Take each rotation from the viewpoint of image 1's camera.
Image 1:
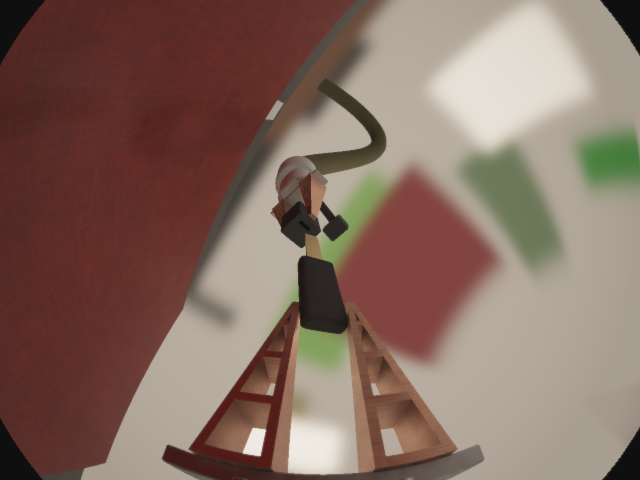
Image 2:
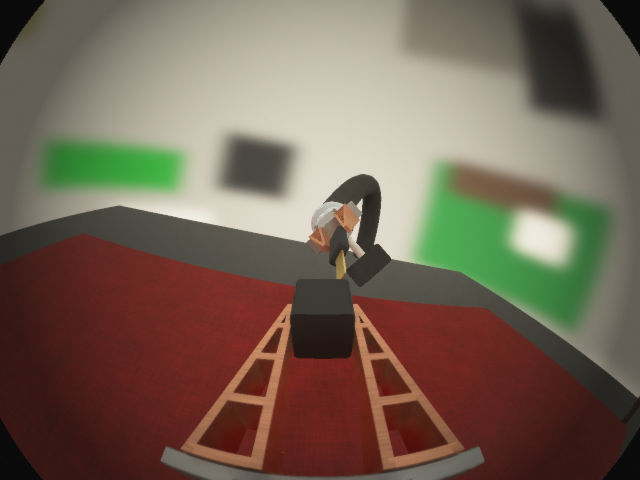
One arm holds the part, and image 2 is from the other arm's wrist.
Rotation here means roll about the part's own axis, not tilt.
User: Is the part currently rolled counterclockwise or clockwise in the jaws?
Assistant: Clockwise
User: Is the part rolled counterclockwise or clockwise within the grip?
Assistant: Clockwise
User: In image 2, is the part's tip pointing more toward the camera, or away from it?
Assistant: Toward
